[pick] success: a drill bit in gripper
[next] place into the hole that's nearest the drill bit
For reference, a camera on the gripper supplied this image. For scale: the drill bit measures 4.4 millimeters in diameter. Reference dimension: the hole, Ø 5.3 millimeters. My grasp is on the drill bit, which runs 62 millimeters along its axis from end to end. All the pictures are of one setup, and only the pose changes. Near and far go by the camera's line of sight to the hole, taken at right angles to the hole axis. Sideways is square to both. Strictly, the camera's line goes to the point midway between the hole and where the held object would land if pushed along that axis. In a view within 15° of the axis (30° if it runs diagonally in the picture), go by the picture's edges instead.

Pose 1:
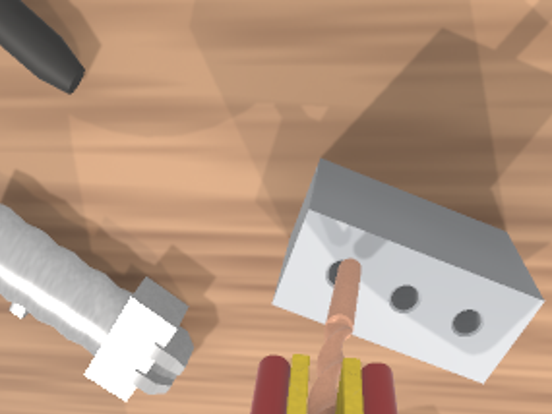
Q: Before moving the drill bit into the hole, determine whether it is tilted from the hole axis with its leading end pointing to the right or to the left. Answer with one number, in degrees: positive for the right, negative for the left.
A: 3
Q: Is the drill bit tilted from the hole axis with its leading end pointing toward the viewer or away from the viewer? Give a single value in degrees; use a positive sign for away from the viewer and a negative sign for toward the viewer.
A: 3
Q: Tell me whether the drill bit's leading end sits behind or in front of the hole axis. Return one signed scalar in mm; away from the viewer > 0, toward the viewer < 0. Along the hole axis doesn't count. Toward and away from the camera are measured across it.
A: -2.6

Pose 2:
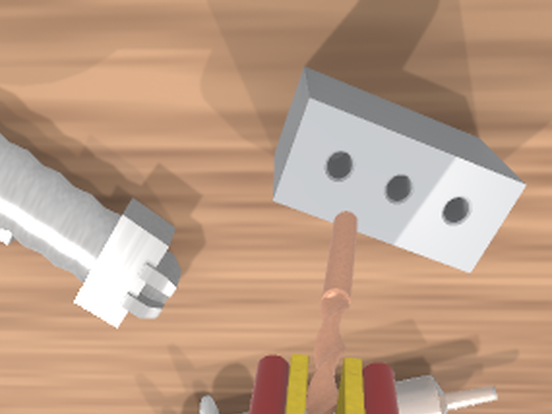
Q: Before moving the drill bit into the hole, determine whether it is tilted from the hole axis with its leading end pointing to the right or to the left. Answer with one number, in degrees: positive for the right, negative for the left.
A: 8
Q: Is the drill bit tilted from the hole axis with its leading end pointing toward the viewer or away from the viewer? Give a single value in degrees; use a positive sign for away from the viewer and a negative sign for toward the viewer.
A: -2
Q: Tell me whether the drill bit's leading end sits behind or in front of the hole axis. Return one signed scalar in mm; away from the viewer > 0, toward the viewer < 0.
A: 2.8

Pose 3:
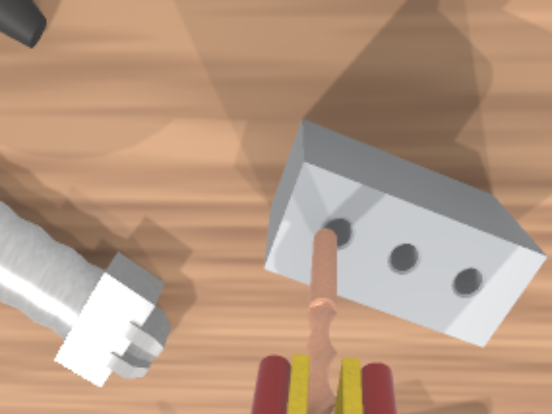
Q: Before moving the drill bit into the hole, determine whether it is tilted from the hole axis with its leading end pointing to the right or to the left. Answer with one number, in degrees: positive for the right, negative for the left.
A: 3
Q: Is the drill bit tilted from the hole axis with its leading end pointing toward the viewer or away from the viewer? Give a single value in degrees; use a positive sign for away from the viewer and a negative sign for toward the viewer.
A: -2

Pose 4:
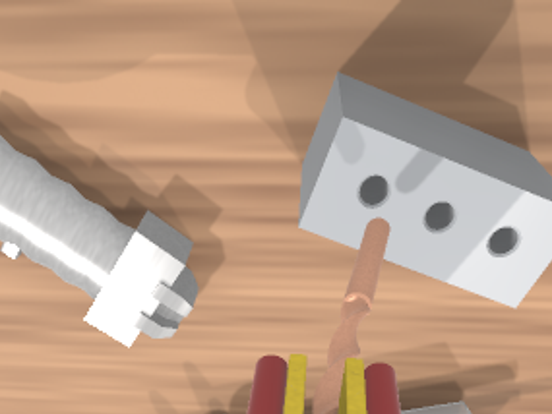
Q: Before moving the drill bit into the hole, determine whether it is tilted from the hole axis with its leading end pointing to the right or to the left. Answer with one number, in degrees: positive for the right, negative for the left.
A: 11
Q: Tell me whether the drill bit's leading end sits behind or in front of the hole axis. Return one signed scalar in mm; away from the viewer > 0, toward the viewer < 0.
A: 3.6

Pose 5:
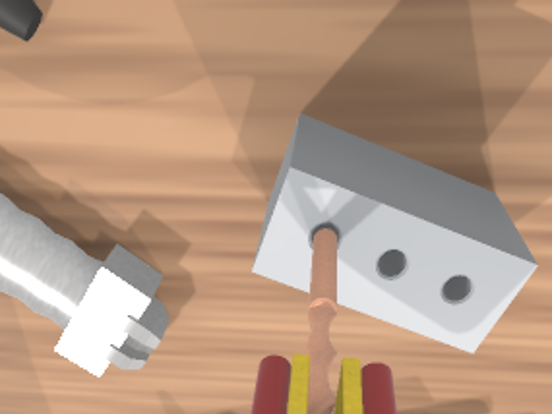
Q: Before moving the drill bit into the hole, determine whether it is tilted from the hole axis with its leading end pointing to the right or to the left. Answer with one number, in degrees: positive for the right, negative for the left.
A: 0
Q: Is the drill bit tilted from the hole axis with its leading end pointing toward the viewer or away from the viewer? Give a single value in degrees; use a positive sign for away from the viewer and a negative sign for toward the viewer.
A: 0
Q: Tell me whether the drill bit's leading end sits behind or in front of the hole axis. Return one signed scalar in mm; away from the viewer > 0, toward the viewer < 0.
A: 0.0

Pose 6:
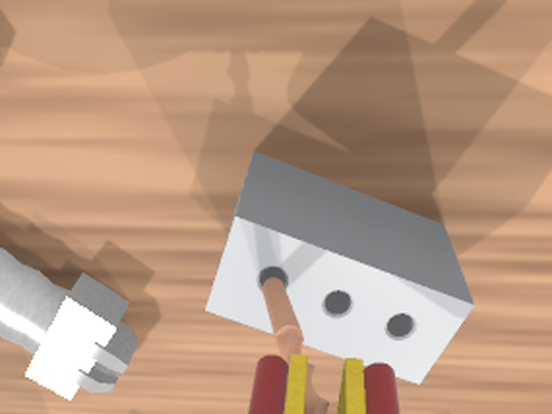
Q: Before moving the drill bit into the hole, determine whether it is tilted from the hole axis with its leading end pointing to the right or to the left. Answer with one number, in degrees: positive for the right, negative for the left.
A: -7
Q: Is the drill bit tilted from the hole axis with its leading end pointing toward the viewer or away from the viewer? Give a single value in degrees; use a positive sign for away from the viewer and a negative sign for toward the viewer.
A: 12
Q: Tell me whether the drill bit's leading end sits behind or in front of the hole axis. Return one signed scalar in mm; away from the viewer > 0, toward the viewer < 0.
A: 1.3

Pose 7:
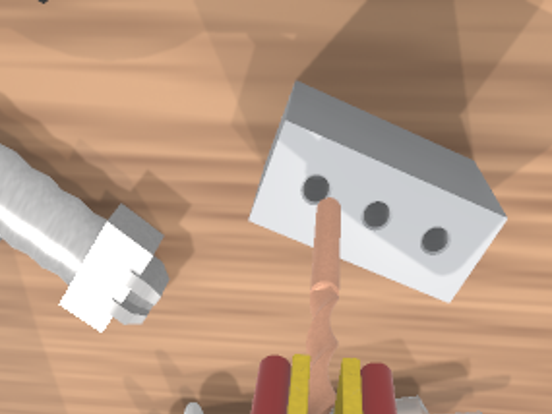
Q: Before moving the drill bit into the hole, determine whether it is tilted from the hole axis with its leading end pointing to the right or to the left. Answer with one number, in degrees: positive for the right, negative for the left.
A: 0
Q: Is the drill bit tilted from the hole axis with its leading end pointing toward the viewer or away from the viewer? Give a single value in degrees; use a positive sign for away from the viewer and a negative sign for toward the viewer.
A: -6
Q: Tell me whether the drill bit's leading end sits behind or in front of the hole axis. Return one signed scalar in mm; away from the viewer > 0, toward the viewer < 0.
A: -2.3
